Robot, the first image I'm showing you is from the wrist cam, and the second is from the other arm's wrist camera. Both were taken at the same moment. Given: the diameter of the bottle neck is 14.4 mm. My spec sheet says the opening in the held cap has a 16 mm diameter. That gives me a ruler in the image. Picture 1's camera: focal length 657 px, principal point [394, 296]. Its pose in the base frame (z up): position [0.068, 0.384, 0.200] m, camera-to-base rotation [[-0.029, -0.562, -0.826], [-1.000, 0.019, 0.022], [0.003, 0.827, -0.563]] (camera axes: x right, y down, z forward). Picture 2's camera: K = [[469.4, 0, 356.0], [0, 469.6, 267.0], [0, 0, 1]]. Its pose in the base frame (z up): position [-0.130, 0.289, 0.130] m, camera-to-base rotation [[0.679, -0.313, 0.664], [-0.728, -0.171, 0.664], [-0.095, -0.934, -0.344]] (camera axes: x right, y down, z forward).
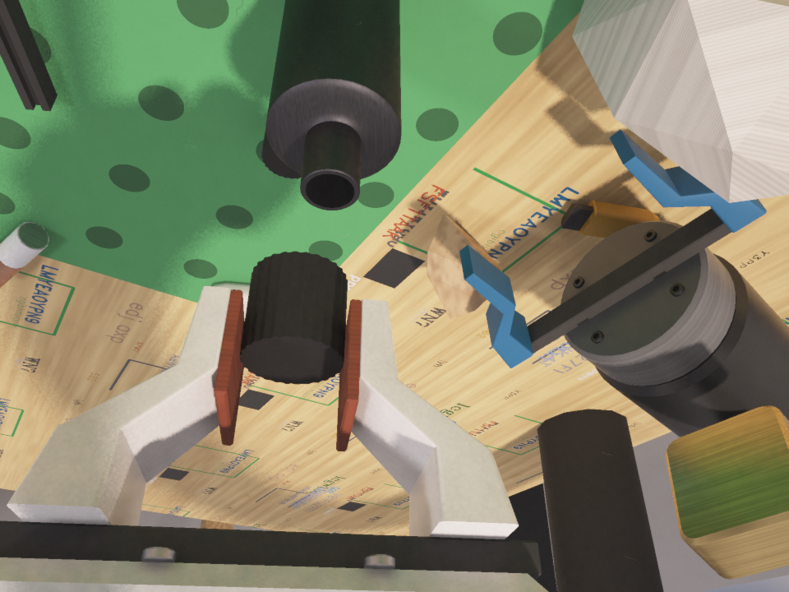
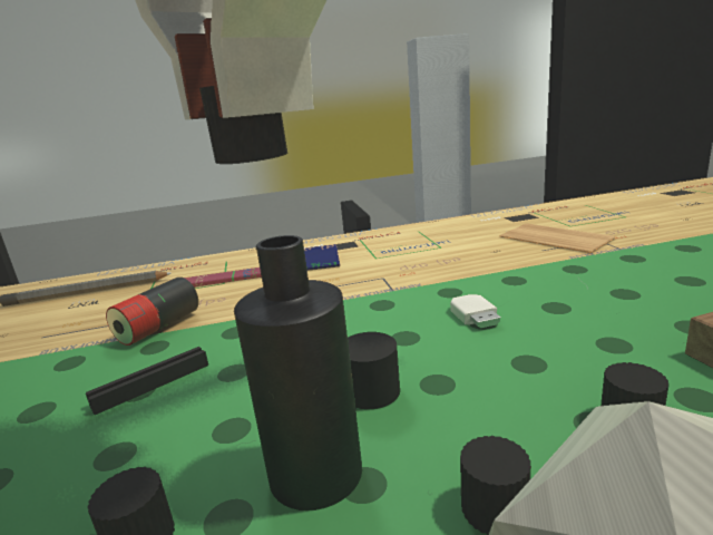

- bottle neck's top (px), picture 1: [330, 191]
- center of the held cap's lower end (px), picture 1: [300, 280]
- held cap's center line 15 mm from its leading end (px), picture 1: [294, 339]
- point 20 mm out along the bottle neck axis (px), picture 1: [325, 257]
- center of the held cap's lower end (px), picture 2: [252, 157]
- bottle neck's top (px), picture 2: [279, 241]
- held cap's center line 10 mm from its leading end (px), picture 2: [245, 122]
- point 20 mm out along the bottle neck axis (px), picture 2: [269, 176]
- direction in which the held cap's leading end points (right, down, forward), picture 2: [0.11, 0.93, 0.35]
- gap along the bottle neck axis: 25.4 mm
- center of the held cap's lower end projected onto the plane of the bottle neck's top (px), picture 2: [266, 240]
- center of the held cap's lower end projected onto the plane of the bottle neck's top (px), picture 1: [308, 194]
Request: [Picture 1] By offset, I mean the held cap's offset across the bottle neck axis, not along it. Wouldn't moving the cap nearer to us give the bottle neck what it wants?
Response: Yes
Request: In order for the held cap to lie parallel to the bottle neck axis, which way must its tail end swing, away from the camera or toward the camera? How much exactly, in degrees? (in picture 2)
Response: 0°
